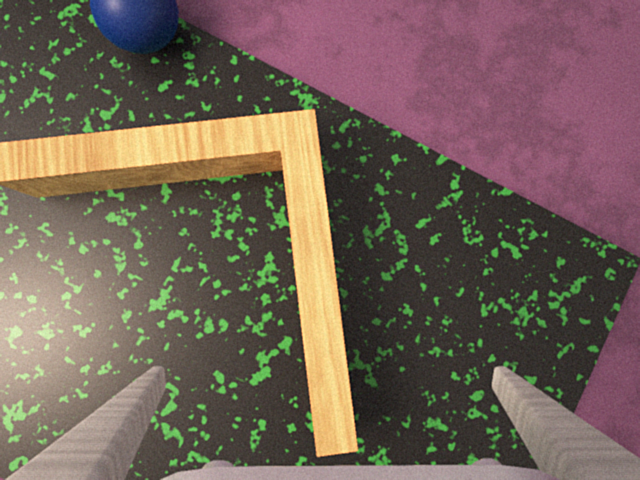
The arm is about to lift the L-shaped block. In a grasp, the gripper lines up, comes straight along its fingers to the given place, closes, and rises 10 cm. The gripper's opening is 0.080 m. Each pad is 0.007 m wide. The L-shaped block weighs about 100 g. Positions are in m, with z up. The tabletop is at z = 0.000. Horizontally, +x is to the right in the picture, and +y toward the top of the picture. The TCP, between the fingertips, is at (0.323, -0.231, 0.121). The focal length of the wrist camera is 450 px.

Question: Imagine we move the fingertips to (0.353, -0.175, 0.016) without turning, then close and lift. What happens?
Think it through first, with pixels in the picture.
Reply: Open fingertips: (298, 217) and (460, 219)
Their height above the table: 0.016 m
Way in: a finger hits the L-shaped block at (294, 235).
Answer: A finger hits the L-shaped block on the way in.
